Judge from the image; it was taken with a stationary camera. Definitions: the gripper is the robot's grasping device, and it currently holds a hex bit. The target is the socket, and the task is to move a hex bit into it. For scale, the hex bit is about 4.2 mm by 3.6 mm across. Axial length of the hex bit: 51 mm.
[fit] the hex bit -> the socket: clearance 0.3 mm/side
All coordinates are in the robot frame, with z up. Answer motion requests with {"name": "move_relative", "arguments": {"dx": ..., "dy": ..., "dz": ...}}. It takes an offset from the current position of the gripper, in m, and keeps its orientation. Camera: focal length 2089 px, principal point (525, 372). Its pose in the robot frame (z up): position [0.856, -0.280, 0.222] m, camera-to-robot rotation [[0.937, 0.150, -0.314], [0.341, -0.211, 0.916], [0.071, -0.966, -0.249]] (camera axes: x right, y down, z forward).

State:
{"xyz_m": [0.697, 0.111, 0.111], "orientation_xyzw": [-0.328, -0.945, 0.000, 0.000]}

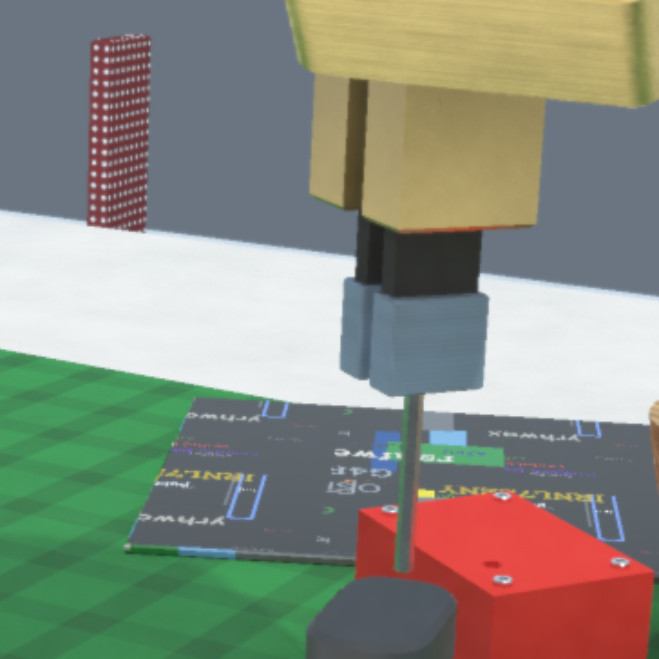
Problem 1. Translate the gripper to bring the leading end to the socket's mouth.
{"name": "move_relative", "arguments": {"dx": 0.013, "dy": 0.019, "dz": -0.002}}
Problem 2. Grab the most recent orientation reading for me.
[-0.328, -0.945, 0.000, 0.000]
